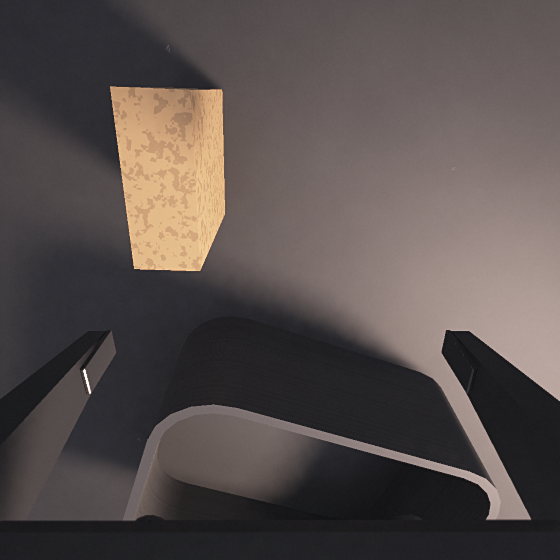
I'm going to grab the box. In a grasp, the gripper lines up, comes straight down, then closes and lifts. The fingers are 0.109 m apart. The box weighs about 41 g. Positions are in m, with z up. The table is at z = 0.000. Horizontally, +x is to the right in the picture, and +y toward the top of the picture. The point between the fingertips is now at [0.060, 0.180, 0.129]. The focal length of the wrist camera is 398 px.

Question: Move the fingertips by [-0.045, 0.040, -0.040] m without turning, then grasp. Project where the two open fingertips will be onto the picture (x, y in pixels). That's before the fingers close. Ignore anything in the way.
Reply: [15, 192] and [304, 192]

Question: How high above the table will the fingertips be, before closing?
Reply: 0.089 m

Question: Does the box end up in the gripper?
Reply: No

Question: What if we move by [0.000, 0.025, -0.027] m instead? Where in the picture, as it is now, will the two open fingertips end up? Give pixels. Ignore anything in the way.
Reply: [128, 240] and [427, 241]
